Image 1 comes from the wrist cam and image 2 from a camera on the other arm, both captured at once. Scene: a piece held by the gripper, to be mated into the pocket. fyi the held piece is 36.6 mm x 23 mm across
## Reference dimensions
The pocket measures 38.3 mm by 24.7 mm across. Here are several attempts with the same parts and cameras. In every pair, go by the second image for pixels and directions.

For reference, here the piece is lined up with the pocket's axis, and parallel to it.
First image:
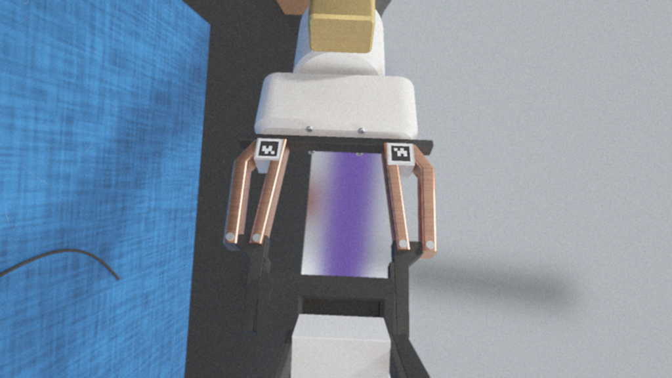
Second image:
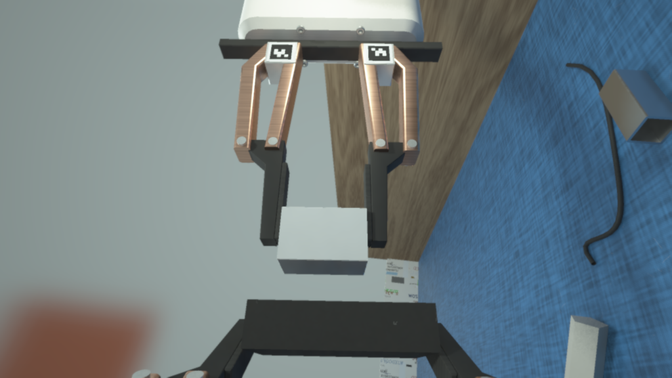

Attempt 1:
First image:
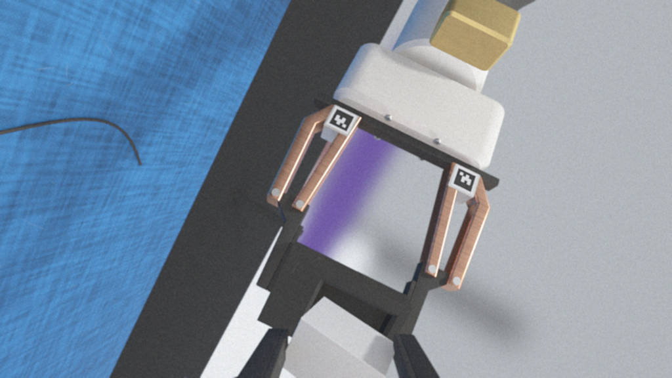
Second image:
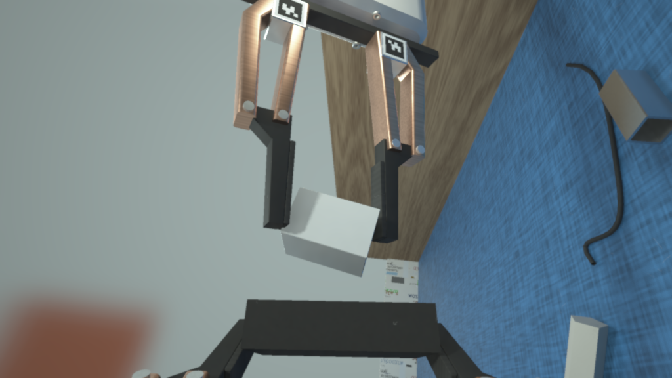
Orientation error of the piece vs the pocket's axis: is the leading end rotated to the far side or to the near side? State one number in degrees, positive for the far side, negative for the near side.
-5
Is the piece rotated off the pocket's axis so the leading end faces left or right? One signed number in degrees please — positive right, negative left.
-17
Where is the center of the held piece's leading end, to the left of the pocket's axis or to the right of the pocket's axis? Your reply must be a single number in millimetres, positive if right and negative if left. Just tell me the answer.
-0.4
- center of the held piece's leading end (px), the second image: (322, 255)
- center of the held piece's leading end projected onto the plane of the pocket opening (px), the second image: (320, 309)
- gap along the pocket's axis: 21.9 mm

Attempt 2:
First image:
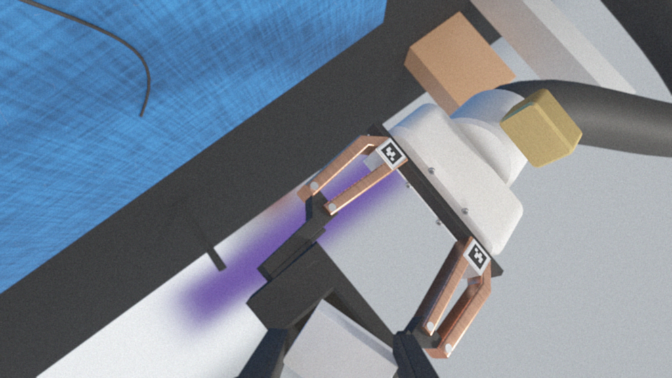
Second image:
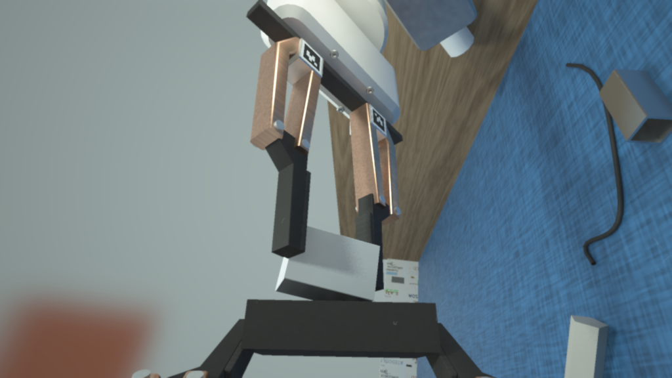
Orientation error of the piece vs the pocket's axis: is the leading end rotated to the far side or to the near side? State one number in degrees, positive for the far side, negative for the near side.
-3
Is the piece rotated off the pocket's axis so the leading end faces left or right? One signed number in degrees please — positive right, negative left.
-9
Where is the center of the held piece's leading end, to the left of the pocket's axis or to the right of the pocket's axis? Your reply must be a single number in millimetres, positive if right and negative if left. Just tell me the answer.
0.0
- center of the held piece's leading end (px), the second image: (322, 295)
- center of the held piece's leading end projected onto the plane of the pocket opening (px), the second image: (321, 309)
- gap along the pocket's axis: 5.5 mm
